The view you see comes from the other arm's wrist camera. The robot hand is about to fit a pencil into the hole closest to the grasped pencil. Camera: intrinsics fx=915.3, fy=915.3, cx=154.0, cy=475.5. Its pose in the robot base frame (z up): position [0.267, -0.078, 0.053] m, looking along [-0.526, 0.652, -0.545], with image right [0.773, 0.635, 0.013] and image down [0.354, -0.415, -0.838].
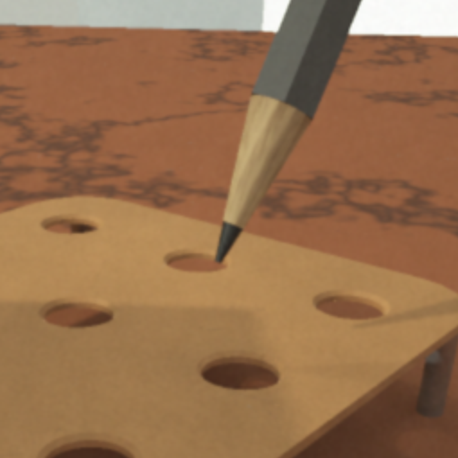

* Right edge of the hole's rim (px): (280, 371)

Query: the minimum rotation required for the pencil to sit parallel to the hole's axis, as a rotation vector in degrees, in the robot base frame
[29, -5, 0]
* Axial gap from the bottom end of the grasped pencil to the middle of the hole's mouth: 13.6 mm
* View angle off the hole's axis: 63.8°
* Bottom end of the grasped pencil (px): (217, 262)

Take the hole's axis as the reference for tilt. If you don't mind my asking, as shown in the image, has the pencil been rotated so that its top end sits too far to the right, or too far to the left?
Its top end sits 19.6° too far to the right.

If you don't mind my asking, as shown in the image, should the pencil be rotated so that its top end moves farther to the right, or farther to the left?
Its top end should move 19.6° farther to the left.
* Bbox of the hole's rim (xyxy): [201, 352, 280, 387]

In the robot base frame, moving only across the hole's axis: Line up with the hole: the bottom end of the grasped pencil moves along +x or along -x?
+x

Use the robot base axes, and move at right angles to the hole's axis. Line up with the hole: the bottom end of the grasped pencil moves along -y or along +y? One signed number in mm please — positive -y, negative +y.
2.9

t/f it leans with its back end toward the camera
false

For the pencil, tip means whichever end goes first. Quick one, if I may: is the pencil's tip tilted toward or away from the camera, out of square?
Toward
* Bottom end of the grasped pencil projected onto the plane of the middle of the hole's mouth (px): (213, 349)
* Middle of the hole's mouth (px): (240, 369)
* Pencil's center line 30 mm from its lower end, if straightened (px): (229, 32)
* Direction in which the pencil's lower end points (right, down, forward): [-0.38, 0.90, 0.20]

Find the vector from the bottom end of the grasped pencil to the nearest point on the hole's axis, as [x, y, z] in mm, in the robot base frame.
[7.1, -2.9, 0.0]
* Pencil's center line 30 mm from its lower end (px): (303, 54)

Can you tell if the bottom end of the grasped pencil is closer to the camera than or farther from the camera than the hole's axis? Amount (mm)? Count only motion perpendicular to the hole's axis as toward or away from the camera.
Farther, 6.4 mm

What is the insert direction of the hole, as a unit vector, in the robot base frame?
[0.00, 0.00, -1.00]
